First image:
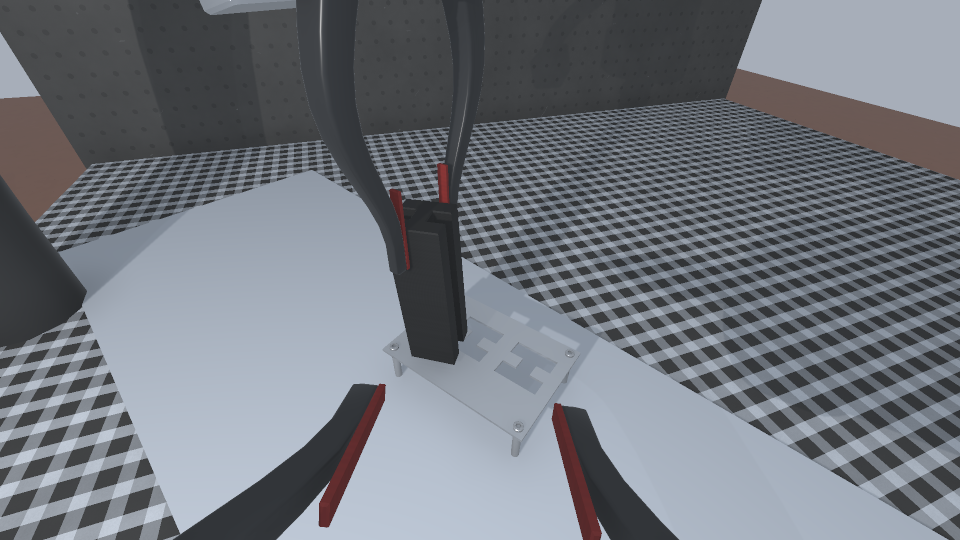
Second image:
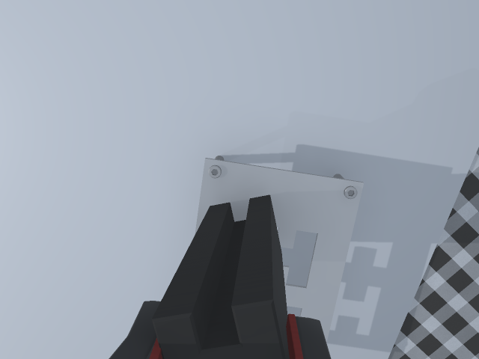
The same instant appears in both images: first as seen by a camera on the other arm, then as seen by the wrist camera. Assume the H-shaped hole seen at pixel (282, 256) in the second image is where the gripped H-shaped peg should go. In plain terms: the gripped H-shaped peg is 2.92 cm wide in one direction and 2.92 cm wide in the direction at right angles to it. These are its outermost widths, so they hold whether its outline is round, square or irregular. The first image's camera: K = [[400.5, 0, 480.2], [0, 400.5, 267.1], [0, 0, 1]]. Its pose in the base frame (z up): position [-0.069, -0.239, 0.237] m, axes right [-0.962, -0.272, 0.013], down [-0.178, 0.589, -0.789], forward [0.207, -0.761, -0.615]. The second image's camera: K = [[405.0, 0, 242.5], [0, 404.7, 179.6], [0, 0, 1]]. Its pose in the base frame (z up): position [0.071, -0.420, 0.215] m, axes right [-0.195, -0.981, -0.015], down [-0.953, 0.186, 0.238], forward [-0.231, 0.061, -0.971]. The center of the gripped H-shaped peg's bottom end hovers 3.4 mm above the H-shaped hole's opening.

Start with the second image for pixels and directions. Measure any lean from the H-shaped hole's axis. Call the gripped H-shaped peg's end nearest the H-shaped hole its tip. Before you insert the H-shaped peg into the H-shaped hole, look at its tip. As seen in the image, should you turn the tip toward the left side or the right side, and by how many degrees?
The left side, 2 degrees

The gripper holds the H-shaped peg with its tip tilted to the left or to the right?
The tip is tilted to the right.

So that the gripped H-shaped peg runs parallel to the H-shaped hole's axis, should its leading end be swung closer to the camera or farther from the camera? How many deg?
Closer, 2 degrees

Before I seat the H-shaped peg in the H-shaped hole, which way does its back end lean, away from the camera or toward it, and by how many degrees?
Toward the camera, by 2 degrees.

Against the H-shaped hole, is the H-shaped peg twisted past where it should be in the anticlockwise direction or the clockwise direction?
anticlockwise

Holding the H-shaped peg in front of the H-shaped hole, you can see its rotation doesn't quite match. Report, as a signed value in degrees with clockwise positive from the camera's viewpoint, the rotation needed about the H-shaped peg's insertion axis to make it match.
+21 degrees

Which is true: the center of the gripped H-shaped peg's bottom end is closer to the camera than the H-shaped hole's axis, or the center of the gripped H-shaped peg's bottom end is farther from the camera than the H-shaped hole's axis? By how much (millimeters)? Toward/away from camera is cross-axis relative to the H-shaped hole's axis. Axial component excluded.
Closer, 18 mm

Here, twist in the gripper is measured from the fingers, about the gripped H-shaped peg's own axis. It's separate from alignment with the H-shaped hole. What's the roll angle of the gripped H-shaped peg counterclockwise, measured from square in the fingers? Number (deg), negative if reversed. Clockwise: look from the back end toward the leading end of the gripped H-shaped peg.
18
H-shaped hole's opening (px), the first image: (474,337)
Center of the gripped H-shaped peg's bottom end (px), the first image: (440,343)
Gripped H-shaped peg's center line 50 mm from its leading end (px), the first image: (432,288)
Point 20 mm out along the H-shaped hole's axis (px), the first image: (474,317)
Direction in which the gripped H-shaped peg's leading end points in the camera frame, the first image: [0.03, 0.77, 0.63]
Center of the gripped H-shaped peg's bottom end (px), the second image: (246,228)
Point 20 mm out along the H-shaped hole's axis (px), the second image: (286,275)
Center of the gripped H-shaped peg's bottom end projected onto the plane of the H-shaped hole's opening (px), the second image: (246,226)
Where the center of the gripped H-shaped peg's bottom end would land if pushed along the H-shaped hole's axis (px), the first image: (440,347)
